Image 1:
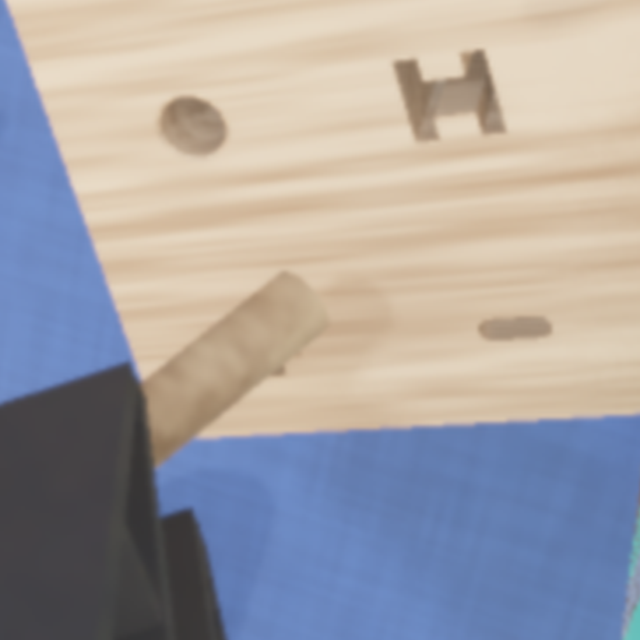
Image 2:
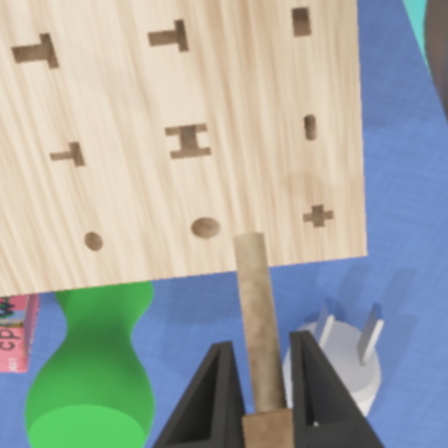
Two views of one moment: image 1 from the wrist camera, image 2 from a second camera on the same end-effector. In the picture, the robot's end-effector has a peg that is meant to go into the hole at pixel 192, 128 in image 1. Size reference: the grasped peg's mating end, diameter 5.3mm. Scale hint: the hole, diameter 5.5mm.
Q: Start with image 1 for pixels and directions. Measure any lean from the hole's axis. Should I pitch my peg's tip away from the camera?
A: Yes.
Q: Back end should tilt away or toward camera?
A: toward
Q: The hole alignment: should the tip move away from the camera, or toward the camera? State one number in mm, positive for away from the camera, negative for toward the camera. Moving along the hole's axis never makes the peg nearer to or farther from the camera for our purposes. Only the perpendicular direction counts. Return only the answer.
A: -0.9
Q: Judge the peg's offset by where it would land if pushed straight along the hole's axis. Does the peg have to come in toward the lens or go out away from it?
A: in
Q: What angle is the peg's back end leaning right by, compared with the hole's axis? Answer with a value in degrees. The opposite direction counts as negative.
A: -25
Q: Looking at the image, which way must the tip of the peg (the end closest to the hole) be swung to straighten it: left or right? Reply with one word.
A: left
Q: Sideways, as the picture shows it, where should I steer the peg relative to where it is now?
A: Further left
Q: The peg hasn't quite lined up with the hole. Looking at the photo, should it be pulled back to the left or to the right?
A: It should be pulled back to the left.
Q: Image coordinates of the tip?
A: (301, 301)
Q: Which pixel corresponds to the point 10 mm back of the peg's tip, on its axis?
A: (204, 380)
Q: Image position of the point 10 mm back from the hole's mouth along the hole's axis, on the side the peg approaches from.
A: (156, 196)
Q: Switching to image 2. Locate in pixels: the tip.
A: (248, 236)
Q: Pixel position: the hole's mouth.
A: (205, 229)
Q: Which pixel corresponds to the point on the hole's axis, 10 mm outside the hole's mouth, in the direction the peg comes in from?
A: (205, 269)
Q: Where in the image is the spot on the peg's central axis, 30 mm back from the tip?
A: (273, 426)
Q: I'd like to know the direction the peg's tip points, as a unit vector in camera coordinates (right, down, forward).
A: [-0.14, -0.94, 0.32]
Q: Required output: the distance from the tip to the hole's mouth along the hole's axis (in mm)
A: 12.8 mm
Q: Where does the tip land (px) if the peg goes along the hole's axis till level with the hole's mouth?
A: (245, 184)
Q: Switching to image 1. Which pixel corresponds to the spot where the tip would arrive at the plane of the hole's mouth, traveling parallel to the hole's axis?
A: (337, 207)
